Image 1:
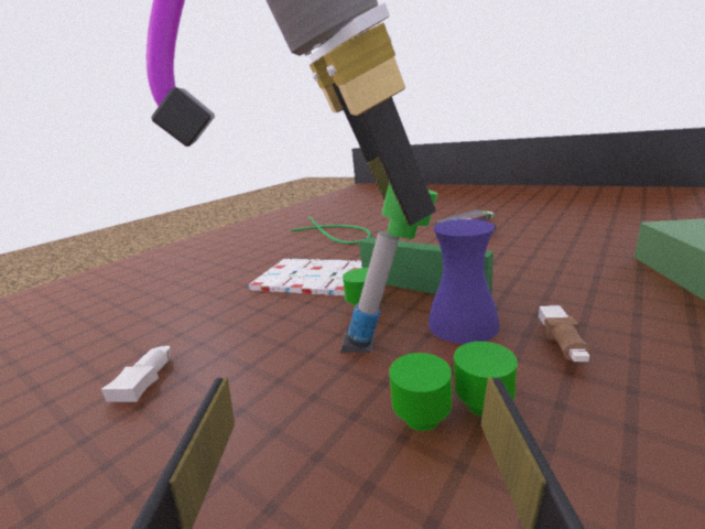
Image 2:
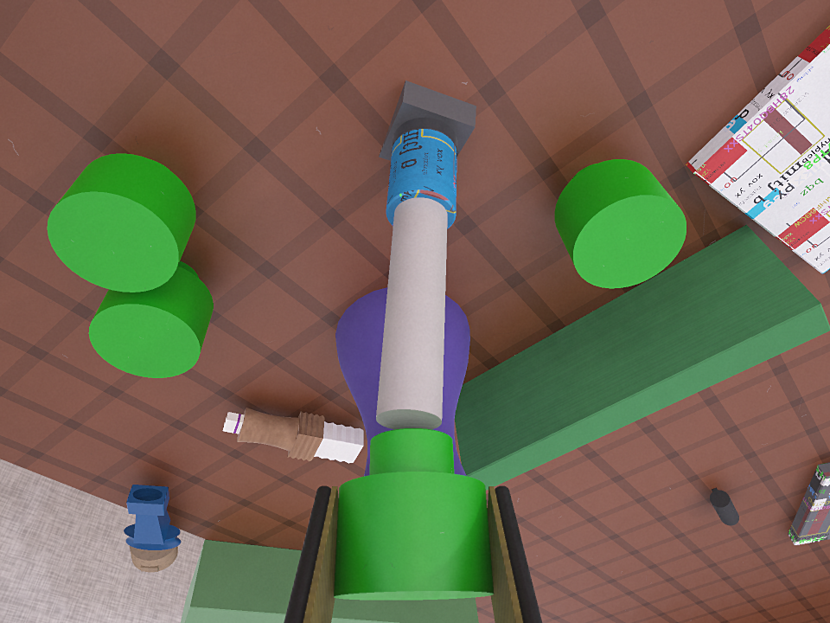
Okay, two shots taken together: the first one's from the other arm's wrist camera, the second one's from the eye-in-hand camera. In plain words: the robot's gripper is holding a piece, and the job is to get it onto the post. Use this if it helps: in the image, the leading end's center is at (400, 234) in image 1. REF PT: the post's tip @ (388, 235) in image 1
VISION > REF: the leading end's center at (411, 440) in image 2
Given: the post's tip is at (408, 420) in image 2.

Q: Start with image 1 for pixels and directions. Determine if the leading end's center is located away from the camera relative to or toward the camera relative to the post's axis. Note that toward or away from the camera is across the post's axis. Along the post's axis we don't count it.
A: away
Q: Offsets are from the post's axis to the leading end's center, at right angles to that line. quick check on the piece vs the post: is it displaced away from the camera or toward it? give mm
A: away from the camera, 4.9 mm
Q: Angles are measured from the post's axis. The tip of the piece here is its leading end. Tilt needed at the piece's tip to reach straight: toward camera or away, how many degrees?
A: Away, 3.7°
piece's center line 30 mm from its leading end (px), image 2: (413, 566)
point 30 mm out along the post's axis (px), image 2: (401, 551)
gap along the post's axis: 2.0 mm
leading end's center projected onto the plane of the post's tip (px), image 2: (411, 433)
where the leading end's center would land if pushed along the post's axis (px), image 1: (400, 236)
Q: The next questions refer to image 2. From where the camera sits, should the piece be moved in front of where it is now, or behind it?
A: in front
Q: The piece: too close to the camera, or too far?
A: Too far
